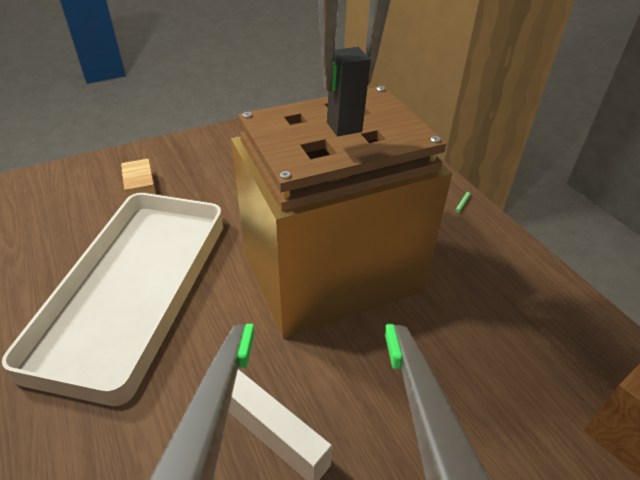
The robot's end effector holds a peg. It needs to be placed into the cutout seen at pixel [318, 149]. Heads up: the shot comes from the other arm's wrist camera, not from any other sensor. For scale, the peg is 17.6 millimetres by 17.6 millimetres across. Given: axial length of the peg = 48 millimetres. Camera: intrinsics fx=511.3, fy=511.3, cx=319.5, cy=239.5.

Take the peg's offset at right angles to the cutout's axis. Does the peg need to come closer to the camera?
No.
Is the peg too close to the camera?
Yes.
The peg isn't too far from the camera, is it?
No, it isn't.
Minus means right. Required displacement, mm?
16.7 mm
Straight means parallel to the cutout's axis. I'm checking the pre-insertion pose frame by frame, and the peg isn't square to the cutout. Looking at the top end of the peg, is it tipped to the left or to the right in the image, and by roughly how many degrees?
To the right, about 2°
